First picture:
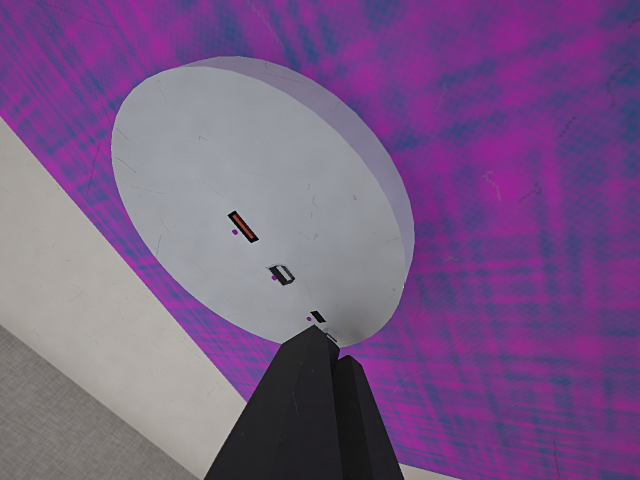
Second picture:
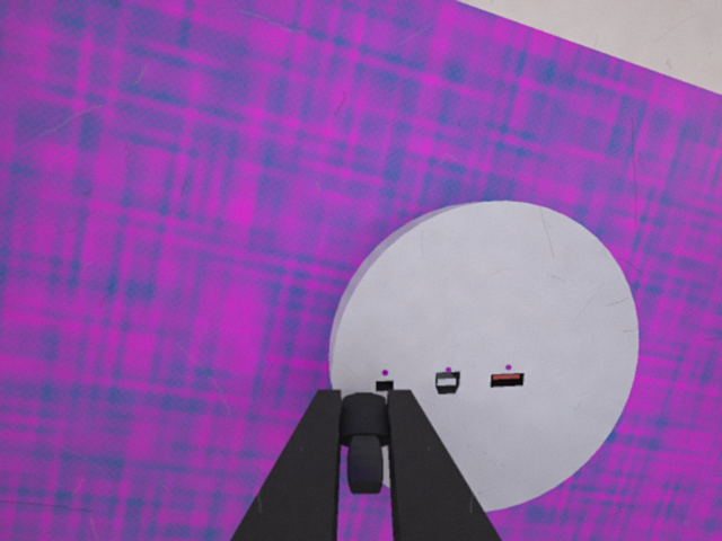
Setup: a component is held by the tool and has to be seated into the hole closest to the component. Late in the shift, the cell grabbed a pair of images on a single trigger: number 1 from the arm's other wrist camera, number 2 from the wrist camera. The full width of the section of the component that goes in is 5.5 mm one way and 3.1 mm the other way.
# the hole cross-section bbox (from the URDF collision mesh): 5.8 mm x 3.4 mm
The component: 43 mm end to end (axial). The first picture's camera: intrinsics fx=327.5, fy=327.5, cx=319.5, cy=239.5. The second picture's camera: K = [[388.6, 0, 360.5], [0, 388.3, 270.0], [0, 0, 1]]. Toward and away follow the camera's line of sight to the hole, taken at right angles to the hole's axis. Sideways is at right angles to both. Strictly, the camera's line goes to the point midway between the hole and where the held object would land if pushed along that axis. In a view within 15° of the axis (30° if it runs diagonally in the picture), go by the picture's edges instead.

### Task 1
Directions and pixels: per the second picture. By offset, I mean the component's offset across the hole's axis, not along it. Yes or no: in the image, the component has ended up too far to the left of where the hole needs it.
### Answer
Yes

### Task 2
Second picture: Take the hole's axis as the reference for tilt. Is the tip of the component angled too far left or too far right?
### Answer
Too far right
